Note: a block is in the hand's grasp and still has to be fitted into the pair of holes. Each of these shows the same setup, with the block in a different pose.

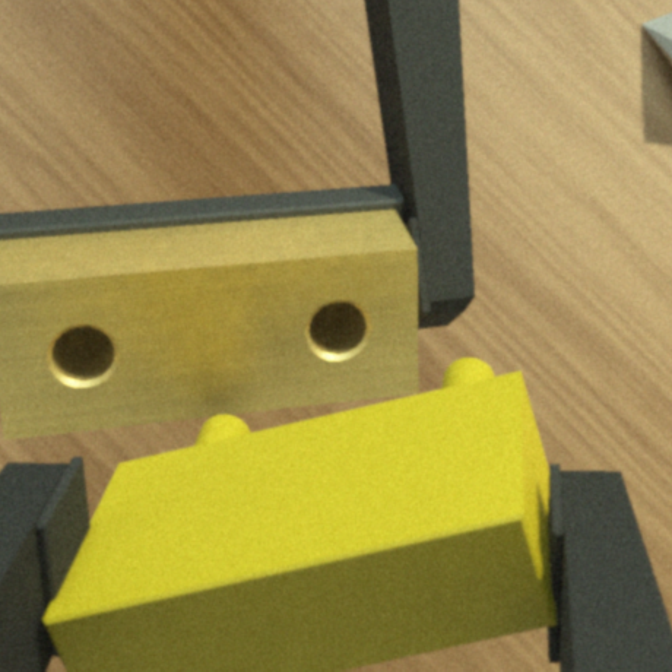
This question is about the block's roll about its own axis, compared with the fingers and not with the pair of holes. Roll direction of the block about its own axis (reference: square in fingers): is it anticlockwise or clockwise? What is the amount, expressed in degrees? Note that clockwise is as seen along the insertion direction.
Anticlockwise, 15 degrees

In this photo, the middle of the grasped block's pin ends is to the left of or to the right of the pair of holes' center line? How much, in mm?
Right, 15.1 mm

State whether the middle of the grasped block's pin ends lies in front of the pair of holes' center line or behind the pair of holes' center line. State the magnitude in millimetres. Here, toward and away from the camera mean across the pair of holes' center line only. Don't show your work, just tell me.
Behind, 10.4 mm

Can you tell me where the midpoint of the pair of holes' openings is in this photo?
[214, 342]

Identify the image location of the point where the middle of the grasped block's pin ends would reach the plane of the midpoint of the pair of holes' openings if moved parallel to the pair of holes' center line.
[335, 375]

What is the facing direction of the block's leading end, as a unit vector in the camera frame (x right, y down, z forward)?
[-0.01, -0.38, 0.93]

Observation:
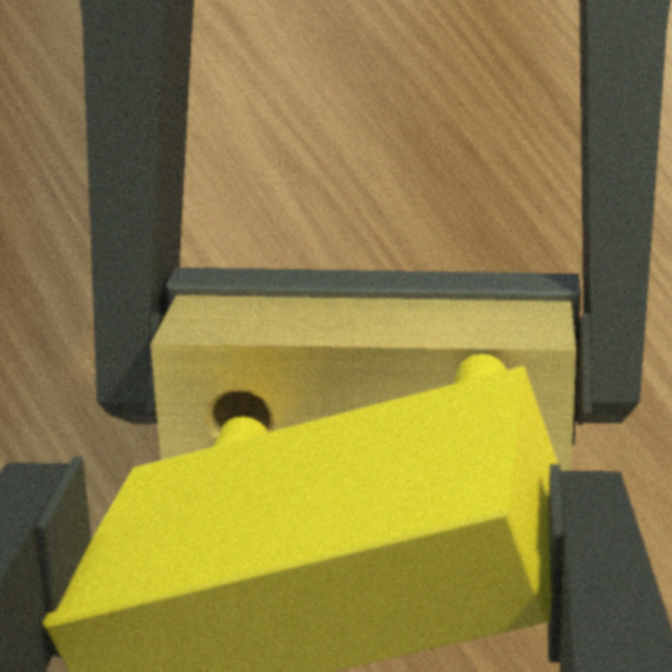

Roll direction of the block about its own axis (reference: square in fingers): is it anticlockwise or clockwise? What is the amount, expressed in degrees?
Anticlockwise, 19 degrees

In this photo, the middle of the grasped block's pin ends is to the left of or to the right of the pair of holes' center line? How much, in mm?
Left, 0.8 mm

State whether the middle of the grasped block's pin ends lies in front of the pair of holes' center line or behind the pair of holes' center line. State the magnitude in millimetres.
In front, 2.8 mm

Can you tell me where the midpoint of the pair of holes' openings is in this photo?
[365, 421]

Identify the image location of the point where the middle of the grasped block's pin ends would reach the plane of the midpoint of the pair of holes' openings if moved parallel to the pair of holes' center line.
[363, 403]

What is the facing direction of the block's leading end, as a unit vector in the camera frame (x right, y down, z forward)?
[0.05, -0.38, 0.92]

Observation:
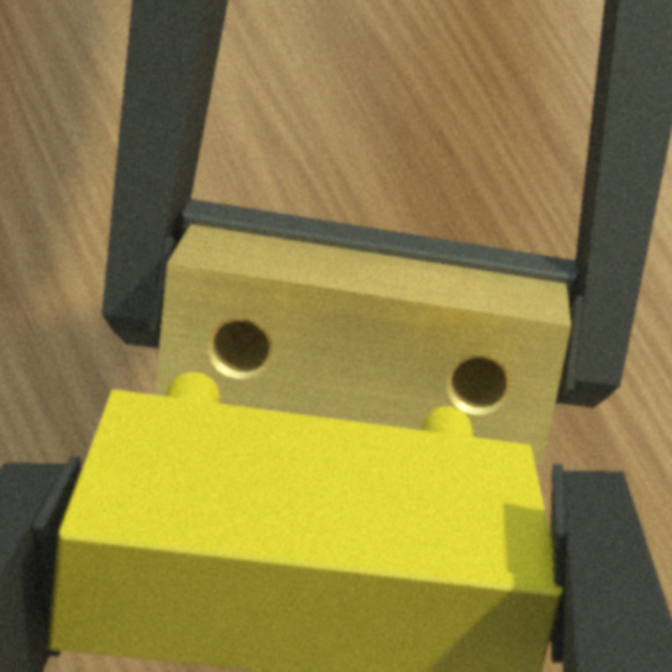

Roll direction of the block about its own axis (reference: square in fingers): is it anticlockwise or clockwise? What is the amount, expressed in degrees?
Clockwise, 10 degrees

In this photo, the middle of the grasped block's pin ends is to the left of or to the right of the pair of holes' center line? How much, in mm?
Left, 3.9 mm

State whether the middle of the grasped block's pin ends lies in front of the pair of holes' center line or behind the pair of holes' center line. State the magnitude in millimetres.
Behind, 2.3 mm

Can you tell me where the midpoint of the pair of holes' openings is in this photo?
[360, 366]

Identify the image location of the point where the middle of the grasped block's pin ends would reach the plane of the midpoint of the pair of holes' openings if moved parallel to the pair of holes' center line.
[330, 375]

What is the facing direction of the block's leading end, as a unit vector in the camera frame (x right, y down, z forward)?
[-0.10, -0.36, 0.93]

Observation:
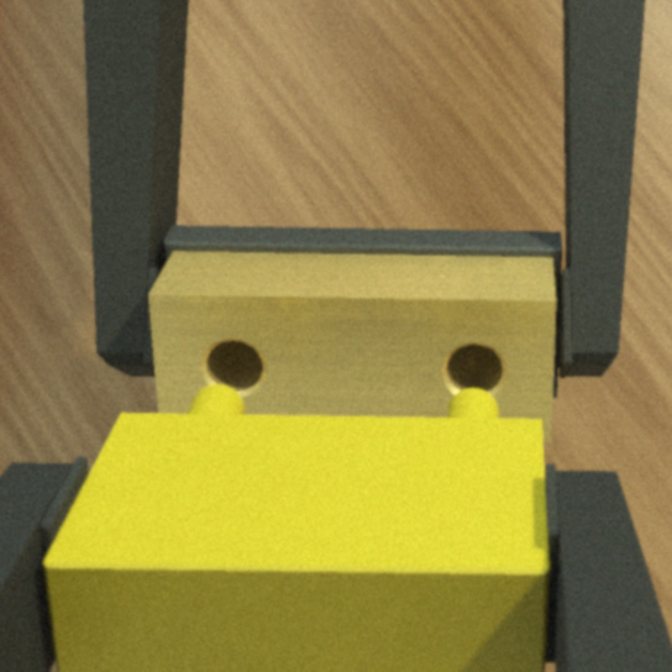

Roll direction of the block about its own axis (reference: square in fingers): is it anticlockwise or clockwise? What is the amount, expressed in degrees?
0 degrees

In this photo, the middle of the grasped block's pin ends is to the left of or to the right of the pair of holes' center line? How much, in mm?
0.0 mm

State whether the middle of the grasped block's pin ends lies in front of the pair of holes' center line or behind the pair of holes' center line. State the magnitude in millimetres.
0.0 mm

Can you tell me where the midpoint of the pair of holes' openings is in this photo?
[354, 369]

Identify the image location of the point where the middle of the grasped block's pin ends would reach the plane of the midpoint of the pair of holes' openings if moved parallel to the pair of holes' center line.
[354, 369]

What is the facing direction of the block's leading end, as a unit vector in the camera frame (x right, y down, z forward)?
[-0.01, -0.38, 0.93]

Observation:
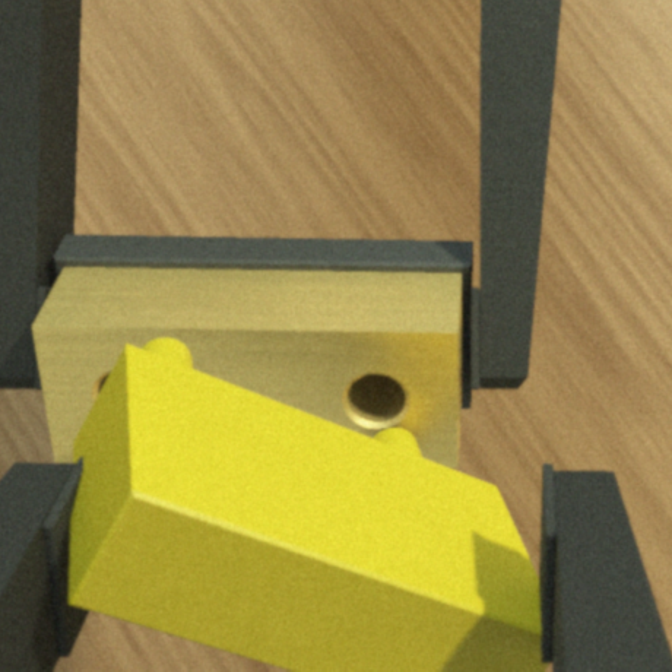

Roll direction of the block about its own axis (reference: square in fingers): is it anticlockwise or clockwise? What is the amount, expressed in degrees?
Clockwise, 30 degrees

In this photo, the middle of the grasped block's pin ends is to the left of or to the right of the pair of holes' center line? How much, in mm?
Right, 4.3 mm

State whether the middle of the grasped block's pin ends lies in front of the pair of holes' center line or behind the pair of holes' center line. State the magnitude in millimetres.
In front, 3.0 mm

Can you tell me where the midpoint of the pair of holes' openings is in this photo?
[251, 399]

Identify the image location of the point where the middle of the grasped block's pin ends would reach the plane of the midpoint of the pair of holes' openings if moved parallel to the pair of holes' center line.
[285, 389]

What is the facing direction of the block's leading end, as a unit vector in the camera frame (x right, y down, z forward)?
[-0.26, -0.39, 0.88]

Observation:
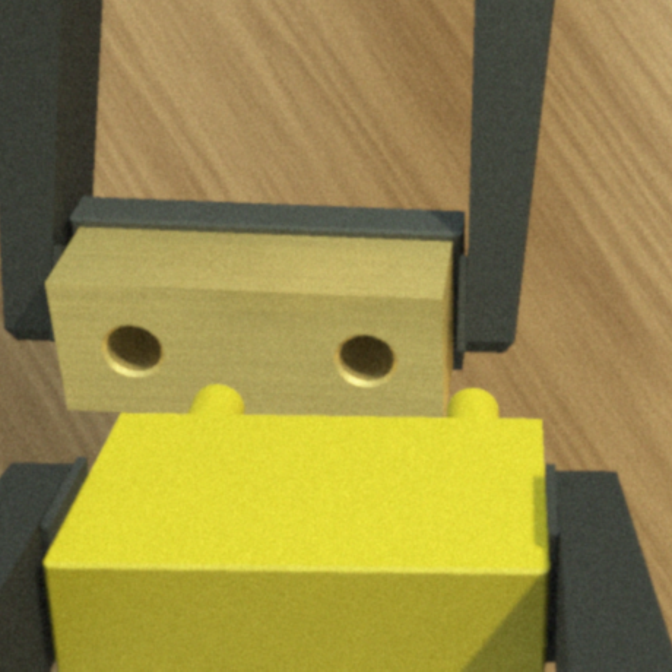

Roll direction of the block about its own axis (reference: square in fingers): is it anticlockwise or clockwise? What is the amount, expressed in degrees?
0 degrees

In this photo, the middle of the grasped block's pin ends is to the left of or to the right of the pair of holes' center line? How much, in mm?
Right, 15.4 mm

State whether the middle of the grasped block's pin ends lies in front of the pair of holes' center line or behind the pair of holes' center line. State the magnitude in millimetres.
In front, 8.0 mm

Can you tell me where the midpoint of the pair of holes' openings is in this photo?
[249, 356]

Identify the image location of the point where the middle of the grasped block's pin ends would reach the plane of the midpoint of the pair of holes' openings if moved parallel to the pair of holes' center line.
[362, 343]

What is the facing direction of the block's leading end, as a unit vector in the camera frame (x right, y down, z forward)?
[-0.01, -0.38, 0.93]

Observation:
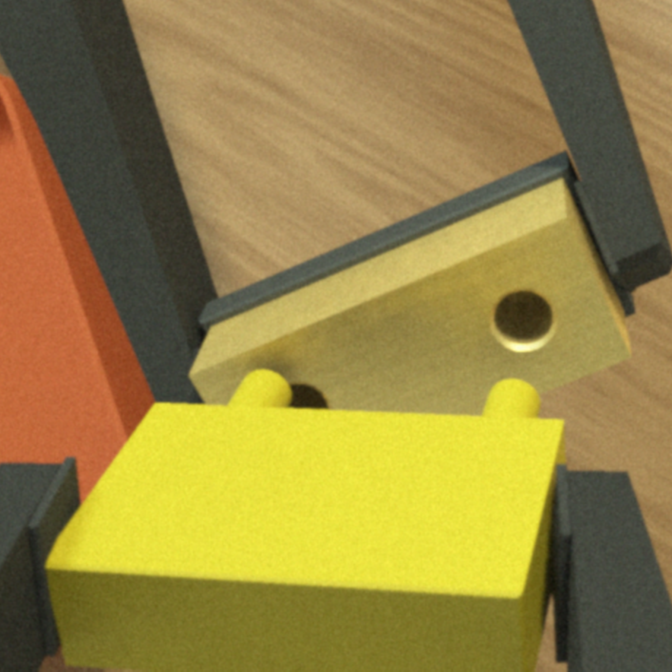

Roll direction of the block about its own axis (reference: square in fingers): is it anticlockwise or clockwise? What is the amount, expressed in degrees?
Anticlockwise, 4 degrees

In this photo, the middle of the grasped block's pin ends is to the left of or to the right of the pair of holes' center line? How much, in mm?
Left, 2.1 mm

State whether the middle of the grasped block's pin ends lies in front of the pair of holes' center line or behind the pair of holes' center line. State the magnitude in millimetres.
Behind, 2.0 mm

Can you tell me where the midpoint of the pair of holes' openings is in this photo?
[409, 366]

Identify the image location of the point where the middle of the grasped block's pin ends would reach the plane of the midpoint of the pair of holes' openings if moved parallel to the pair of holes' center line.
[392, 376]

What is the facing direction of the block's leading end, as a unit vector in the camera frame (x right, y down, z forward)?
[0.16, -0.44, 0.88]
